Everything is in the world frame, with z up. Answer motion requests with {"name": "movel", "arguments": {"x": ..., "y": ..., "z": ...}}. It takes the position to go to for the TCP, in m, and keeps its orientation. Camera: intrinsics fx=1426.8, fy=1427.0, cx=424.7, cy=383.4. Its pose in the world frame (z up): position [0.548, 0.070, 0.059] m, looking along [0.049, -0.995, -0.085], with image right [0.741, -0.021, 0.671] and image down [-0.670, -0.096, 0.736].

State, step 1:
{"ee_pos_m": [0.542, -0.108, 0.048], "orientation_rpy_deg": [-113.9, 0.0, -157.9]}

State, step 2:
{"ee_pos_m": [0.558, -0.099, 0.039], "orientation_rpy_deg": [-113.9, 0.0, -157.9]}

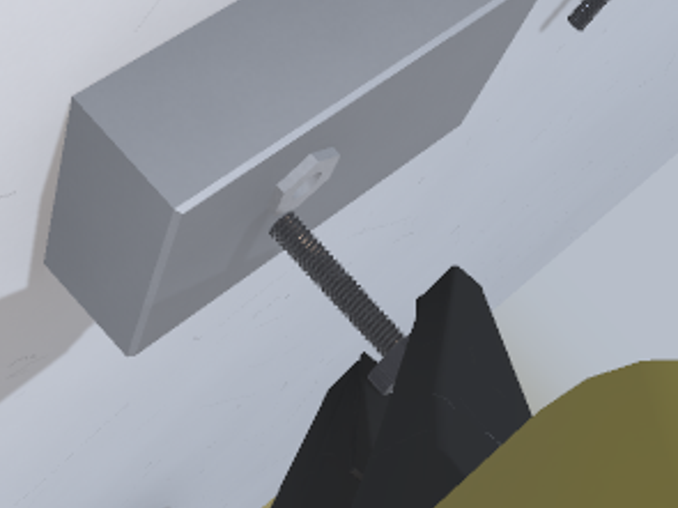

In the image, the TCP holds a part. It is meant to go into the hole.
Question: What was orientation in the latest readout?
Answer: [-113.9, 0.0, -157.9]
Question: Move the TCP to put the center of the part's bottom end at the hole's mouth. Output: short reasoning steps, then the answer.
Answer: Now at [0.558, -0.099, 0.039]
Move by [0.005, 0.000, -0.001]
x: 0.558 + 0.005 = 0.563
y: -0.099 + 0.000 = -0.099
z: 0.039 - 0.001 = 0.038
Answer: {"name": "movel", "arguments": {"x": 0.563, "y": -0.099, "z": 0.038}}
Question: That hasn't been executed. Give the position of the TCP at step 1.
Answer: [0.542, -0.108, 0.048]
